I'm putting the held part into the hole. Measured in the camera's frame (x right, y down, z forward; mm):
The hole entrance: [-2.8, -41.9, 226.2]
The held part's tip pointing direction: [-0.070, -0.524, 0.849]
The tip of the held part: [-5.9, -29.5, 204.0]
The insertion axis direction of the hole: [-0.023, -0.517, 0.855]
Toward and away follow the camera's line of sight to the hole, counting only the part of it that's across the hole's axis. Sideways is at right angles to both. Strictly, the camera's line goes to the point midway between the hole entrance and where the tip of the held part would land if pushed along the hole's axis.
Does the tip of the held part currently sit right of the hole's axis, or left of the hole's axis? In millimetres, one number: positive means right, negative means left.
-3.6
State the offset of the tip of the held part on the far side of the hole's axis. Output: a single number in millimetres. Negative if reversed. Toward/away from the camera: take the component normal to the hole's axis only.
-0.8
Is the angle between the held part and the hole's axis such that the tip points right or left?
left
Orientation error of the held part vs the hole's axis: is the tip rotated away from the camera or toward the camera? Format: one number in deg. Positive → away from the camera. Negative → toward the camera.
-0.5
